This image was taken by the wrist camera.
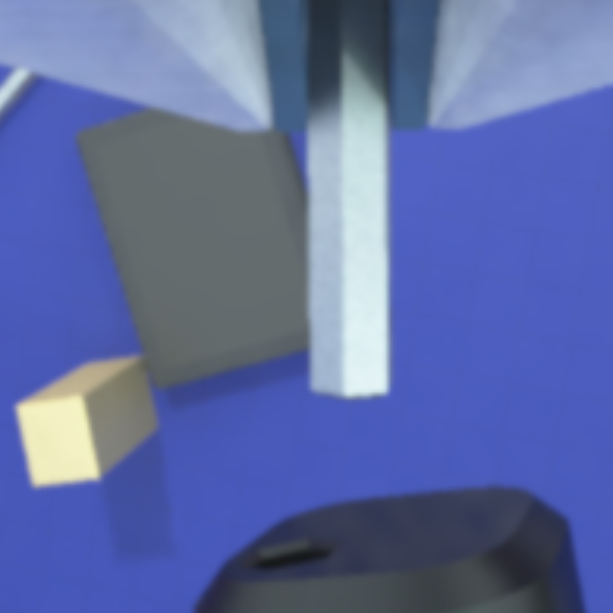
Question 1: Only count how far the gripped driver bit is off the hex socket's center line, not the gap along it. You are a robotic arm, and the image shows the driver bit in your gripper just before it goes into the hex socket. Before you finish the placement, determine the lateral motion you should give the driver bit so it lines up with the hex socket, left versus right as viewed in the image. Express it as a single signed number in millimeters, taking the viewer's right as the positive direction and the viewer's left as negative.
-6.0 mm
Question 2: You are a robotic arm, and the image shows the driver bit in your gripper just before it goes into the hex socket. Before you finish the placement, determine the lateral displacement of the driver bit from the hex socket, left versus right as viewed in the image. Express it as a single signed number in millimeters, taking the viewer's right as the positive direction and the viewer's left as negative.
+6.0 mm
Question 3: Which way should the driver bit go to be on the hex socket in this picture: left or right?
left
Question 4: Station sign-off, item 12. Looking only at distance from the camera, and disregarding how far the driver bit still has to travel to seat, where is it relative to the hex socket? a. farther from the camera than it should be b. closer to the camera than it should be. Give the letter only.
b
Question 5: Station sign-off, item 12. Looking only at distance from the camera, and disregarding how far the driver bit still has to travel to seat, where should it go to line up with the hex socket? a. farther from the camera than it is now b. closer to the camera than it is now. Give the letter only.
a
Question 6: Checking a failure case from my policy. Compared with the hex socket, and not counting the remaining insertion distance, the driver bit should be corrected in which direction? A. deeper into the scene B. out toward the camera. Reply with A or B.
A
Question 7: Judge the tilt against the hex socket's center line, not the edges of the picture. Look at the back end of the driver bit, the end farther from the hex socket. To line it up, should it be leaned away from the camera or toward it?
Away
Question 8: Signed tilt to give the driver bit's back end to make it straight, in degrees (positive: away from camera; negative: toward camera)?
+7°
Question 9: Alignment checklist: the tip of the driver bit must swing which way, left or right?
right
